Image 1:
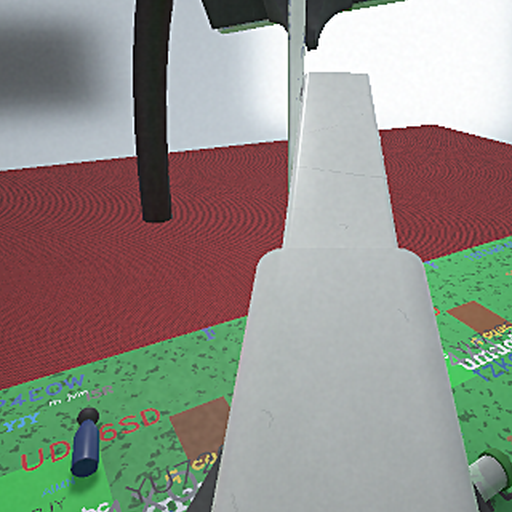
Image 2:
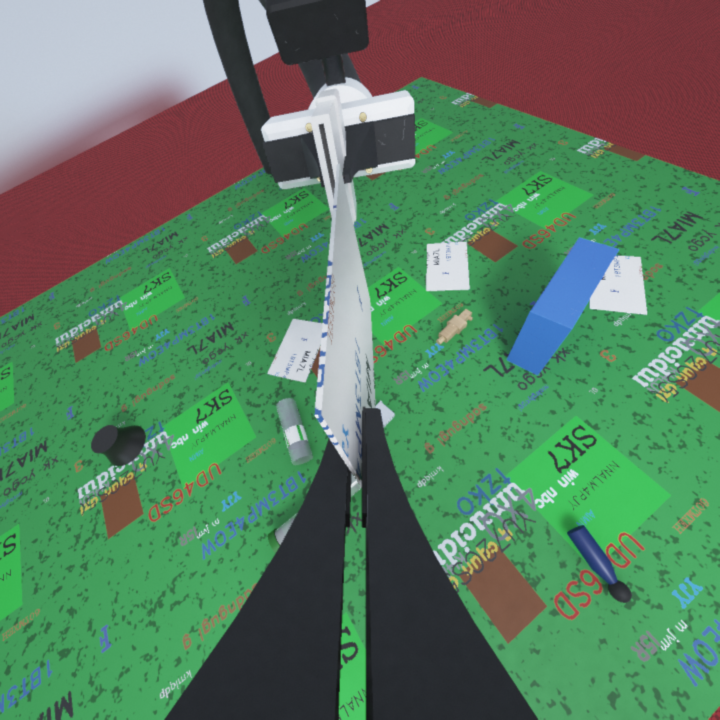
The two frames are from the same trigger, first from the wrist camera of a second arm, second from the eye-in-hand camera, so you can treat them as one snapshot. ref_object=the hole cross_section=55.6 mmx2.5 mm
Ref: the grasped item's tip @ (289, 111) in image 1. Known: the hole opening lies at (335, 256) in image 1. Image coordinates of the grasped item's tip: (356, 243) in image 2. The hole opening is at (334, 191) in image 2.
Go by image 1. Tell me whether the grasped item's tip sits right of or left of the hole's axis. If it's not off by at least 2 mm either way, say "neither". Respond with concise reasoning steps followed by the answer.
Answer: Tip at (289, 111), hole at (335, 256)
Gap along the axis ≈ 57.6 mm
Pushed straight in, it lands at (265, 256)
Its miss has a component of 70.6 px left
Scale that way ≈ 6.11 px/mm
Offset = 70.6 / 6.11 = 11.6 mm
=> Left
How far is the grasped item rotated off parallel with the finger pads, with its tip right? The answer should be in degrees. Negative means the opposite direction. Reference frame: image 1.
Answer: 1
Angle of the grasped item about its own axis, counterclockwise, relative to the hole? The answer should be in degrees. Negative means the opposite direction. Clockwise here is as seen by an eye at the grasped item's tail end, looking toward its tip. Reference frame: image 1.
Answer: 2
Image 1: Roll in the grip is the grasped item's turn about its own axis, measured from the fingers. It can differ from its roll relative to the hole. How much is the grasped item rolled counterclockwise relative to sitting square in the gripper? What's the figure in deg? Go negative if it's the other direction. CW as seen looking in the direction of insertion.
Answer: 13
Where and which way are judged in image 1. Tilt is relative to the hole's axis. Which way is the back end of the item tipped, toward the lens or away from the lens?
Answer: Away from the lens
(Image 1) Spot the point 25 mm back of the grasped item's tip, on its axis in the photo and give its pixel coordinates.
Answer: (295, 82)
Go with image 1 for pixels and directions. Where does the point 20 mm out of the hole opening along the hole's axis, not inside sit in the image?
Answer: (335, 191)
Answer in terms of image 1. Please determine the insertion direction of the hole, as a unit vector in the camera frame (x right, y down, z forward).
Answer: [0.00, 0.59, -0.80]
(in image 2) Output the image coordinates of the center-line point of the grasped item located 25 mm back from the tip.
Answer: (356, 286)
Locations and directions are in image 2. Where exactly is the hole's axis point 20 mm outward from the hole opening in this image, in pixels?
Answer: (332, 208)
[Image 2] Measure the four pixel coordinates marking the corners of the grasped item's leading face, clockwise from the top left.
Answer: (337, 168), (340, 168), (369, 297), (367, 297)
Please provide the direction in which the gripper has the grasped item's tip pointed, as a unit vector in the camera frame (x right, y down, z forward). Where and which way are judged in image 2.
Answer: [-0.01, -0.78, 0.63]
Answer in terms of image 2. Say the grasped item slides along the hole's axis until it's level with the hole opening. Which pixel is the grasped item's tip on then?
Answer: (357, 187)
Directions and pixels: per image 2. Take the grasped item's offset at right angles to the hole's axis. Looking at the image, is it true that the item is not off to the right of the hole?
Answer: No
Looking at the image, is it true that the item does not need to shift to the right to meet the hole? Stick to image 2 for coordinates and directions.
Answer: Yes
